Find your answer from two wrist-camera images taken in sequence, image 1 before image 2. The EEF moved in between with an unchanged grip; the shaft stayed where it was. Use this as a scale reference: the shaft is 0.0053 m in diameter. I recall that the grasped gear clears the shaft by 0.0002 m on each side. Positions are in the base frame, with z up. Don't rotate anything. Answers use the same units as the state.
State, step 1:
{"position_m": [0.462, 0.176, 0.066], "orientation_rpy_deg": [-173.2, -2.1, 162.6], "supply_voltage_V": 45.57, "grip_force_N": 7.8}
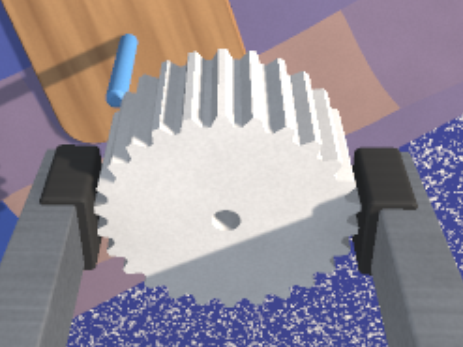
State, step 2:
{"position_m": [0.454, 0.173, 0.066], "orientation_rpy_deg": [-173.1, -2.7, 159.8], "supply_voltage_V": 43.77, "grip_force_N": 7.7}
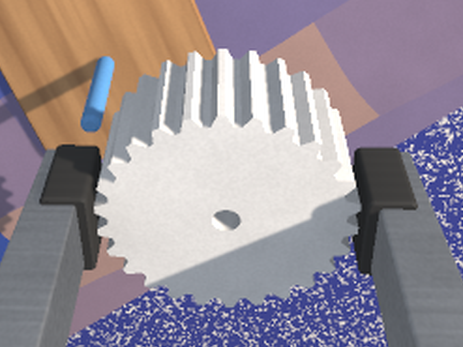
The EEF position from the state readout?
[0.454, 0.173, 0.066]

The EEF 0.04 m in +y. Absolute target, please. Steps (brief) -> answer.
Now at [0.454, 0.173, 0.066]
Move by [0.000, 0.040, 0.000]
x: 0.454 + 0.000 = 0.454
y: 0.173 + 0.040 = 0.213
z: 0.066 + 0.000 = 0.066
Final answer: [0.454, 0.213, 0.066]
